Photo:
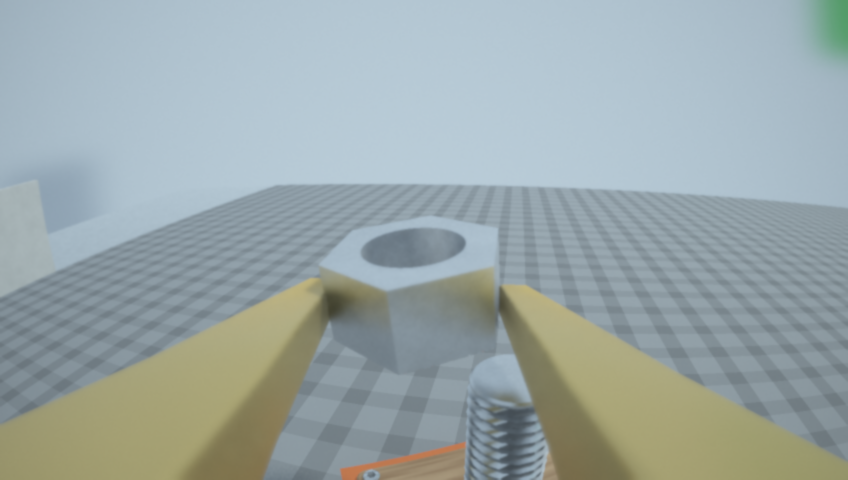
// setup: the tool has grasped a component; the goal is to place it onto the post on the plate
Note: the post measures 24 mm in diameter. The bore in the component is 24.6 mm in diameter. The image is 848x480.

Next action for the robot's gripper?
Swing the component's rear end 3° right and 5° away from the camera, pivoting on its lower end. Shift the component 24.0 mm right and 5.1 mm towards the camera. Then push it straight on.
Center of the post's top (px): x=514, y=376
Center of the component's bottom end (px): x=420, y=320
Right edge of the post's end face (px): x=556, y=376
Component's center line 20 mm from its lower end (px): x=413, y=247
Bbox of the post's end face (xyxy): [472, 354, 557, 402]
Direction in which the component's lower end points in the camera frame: [0.09, 0.93, 0.36]
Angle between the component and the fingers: 82°
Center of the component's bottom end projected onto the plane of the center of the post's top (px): x=422, y=364
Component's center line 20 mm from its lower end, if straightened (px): x=418, y=244
